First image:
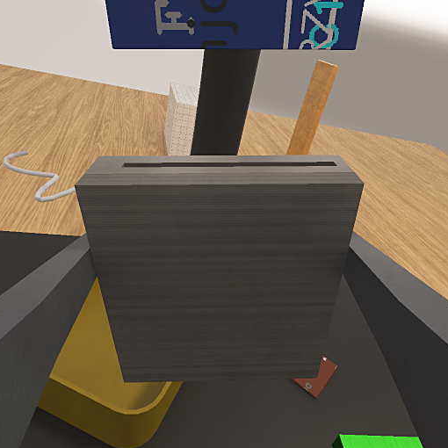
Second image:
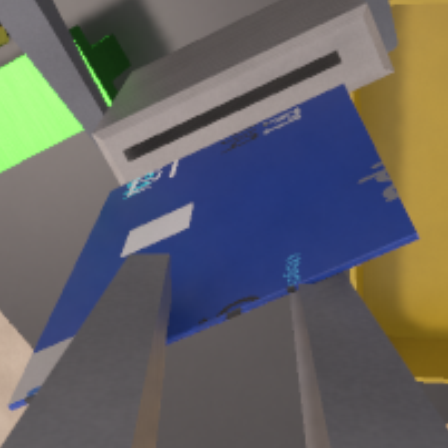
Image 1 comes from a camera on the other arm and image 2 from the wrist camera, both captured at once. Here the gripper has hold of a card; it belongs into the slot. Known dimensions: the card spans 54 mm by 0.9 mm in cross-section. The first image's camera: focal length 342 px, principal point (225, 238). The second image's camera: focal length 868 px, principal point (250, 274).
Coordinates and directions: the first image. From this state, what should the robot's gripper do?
It's lined up and straight, so slide it straight in.
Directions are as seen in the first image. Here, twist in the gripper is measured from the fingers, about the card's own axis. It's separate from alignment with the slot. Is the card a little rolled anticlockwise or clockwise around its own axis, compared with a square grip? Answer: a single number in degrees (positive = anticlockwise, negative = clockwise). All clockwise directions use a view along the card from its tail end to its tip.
26
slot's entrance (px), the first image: (230, 164)
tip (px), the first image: (235, 49)
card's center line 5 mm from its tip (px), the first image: (235, 22)
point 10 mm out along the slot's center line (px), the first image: (230, 125)
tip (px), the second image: (225, 140)
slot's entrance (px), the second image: (230, 107)
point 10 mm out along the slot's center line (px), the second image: (229, 117)
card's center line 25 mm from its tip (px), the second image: (221, 175)
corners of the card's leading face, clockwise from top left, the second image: (116, 187), (337, 85), (338, 89), (118, 191)
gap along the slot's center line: 26.6 mm
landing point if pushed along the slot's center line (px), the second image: (227, 110)
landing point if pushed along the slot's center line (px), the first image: (232, 163)
